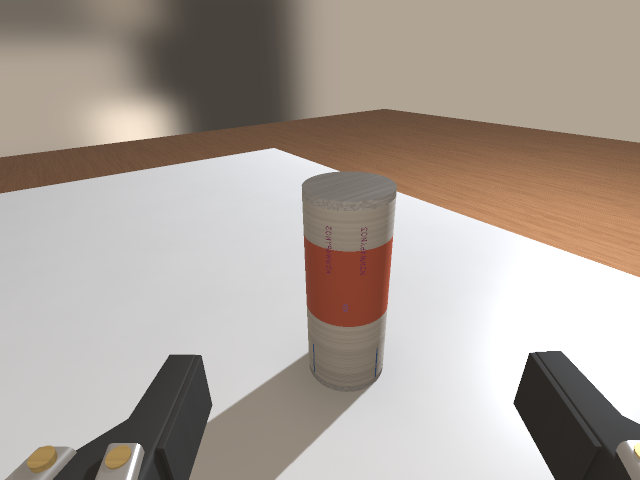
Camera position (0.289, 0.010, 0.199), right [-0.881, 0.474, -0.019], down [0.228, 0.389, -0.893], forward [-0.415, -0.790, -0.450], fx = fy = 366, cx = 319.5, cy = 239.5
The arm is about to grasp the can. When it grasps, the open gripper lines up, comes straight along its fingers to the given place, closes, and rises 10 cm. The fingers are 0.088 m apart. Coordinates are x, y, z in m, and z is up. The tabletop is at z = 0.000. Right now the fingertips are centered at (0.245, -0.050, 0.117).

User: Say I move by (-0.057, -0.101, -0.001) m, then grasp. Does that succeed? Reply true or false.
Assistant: true
